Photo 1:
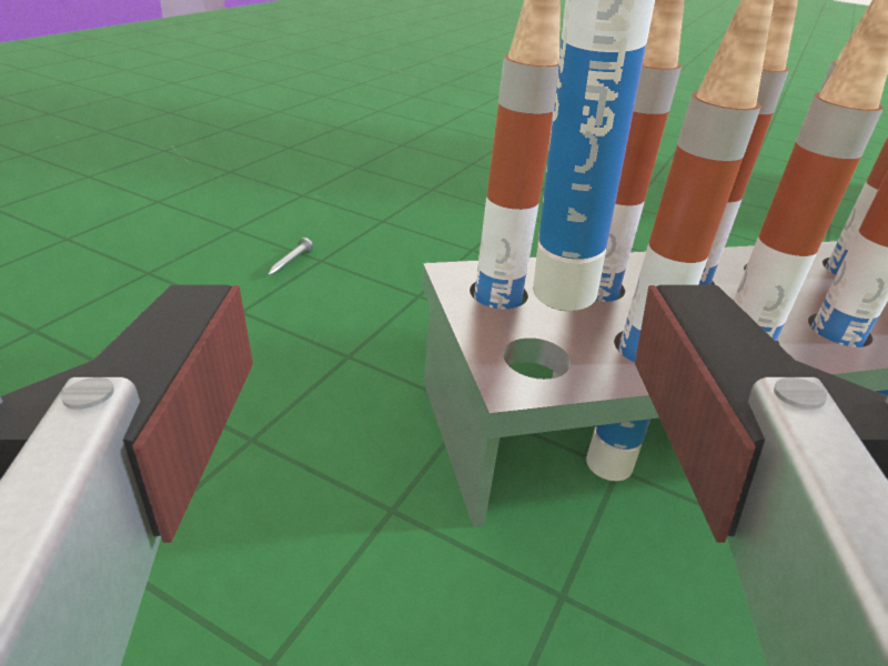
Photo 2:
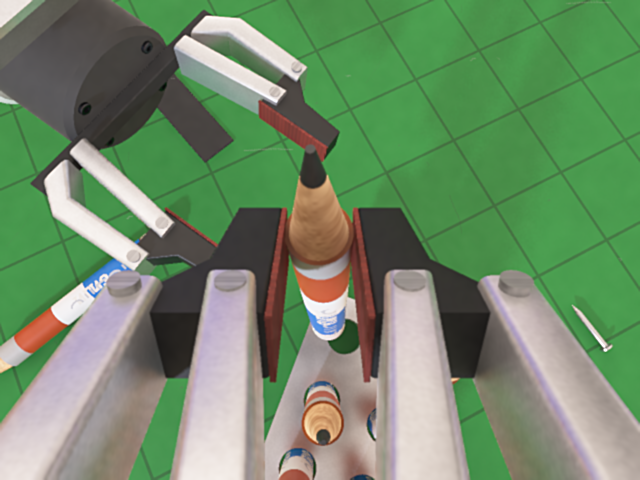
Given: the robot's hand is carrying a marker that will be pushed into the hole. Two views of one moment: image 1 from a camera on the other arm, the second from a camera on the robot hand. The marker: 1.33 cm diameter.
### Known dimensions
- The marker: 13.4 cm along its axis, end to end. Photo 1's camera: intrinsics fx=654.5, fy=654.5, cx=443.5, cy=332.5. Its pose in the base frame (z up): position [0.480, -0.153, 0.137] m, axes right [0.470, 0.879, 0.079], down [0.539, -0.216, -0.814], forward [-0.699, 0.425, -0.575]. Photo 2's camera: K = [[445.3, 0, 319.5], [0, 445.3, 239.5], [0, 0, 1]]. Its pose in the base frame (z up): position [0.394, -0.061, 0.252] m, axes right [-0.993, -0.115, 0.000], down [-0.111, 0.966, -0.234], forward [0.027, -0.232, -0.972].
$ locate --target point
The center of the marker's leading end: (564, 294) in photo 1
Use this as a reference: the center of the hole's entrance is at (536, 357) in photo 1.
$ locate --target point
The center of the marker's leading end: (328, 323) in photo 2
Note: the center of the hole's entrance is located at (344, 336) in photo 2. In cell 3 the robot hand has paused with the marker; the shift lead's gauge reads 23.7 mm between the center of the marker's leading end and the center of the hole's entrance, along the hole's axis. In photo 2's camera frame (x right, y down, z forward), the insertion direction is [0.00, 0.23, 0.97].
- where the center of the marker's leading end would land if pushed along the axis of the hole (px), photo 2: (327, 326)
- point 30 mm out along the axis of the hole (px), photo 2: (348, 334)
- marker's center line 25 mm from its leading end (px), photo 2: (327, 312)
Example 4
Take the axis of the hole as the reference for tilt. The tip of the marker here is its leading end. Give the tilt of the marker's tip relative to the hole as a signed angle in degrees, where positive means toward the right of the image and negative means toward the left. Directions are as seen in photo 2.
+2°
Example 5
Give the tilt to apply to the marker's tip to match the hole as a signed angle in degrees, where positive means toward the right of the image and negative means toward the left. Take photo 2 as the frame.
-2°
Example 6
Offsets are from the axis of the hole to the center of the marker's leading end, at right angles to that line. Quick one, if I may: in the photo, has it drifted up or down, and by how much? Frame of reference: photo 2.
Up, 4 mm
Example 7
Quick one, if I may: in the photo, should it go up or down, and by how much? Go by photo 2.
Down, 4 mm
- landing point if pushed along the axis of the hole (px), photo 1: (545, 381)
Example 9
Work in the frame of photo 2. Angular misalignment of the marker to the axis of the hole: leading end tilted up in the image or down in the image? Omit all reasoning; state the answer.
down
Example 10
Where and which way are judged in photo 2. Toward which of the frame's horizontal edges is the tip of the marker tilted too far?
Toward the bottom edge
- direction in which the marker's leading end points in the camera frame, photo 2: [0.03, 0.34, 0.94]
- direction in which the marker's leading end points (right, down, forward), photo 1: [0.00, 0.76, 0.65]
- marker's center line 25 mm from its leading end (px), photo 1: (580, 186)
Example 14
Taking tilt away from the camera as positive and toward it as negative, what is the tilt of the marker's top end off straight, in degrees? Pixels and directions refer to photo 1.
-6°
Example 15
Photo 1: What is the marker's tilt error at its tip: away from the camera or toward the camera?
The tip is off by 6° away from the camera.
